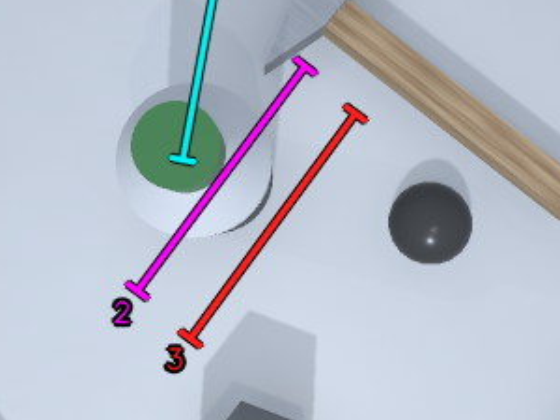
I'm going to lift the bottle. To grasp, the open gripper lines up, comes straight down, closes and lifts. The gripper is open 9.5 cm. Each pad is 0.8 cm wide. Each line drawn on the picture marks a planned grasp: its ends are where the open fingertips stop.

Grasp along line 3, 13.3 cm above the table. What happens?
The fingers miss it, and close on air.
